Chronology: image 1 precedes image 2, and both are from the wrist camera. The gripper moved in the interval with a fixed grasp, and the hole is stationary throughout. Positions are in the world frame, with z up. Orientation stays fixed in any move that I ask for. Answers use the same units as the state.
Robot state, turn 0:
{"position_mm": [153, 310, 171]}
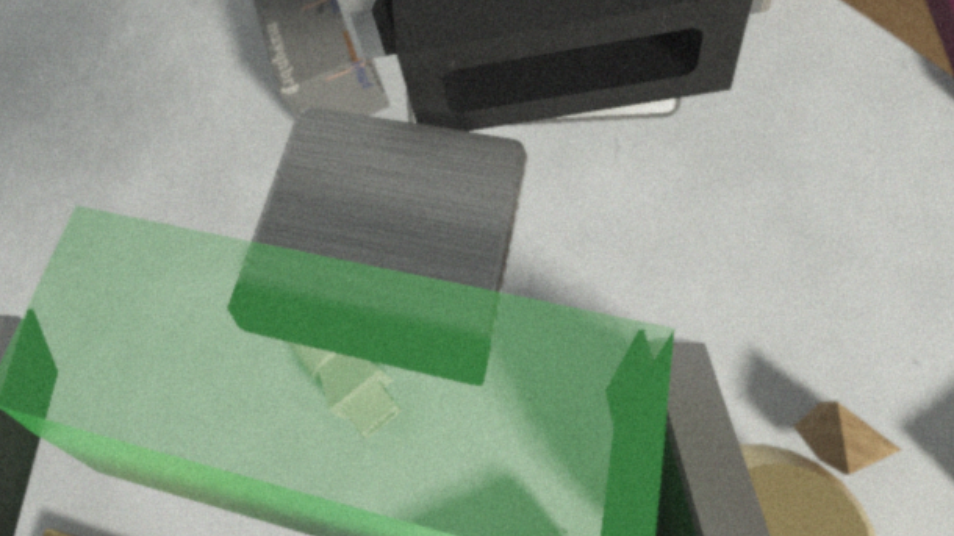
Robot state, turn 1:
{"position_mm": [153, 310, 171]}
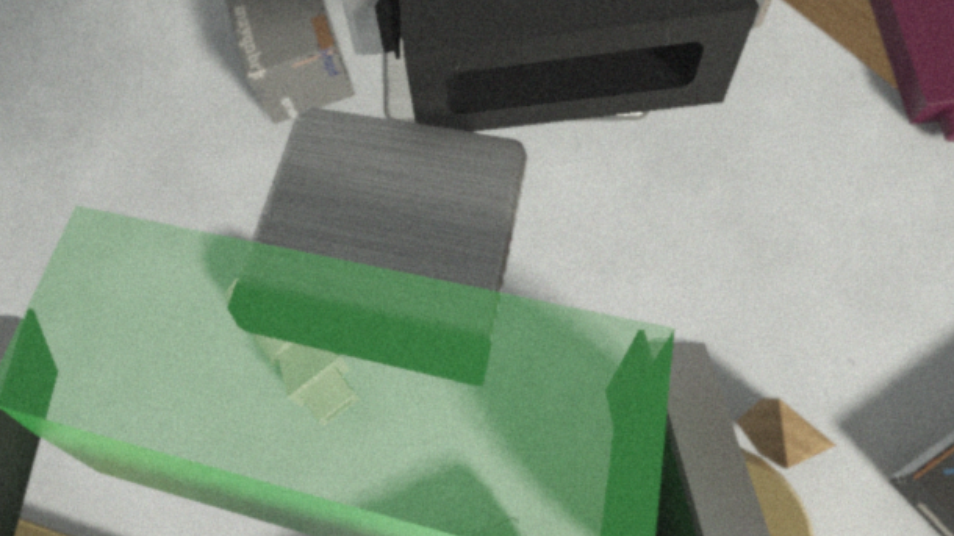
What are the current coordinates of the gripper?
[153, 310, 171]

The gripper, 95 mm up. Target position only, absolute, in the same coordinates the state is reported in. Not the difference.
[153, 310, 266]
